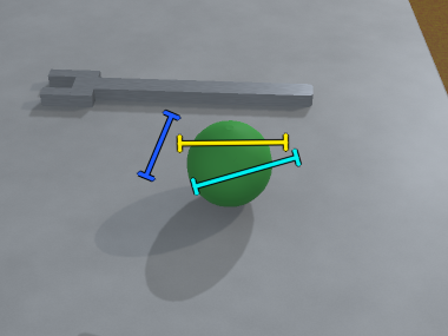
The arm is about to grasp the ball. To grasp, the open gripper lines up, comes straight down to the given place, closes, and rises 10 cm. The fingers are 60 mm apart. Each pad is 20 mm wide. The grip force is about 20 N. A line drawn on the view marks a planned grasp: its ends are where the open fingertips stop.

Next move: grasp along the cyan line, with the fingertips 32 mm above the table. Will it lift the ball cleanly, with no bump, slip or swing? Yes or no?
No
